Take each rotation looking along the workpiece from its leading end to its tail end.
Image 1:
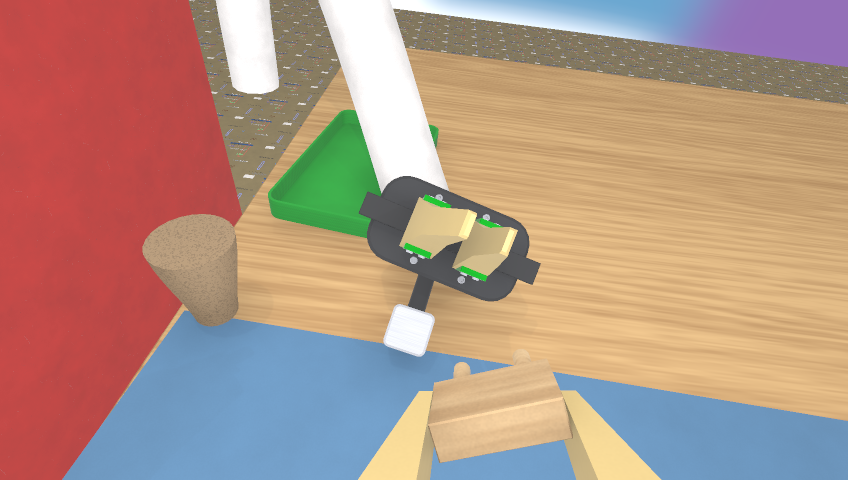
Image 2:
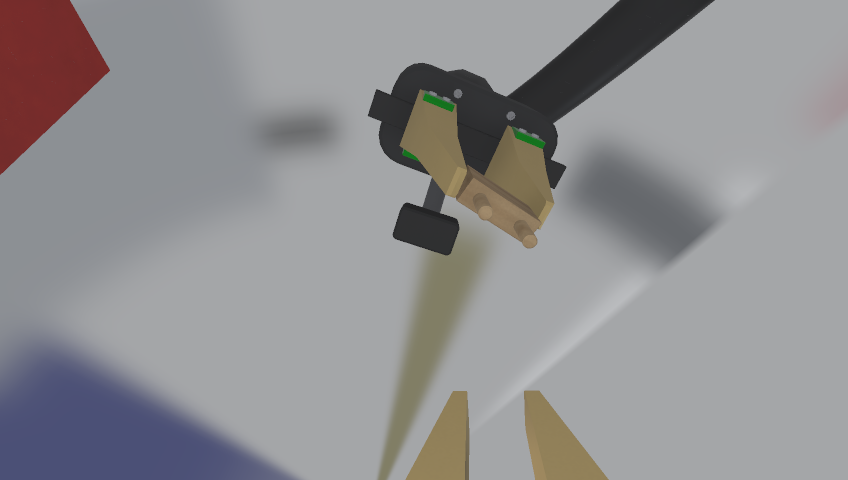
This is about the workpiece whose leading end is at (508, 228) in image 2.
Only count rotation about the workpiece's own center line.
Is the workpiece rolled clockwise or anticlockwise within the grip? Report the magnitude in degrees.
clockwise, 12°
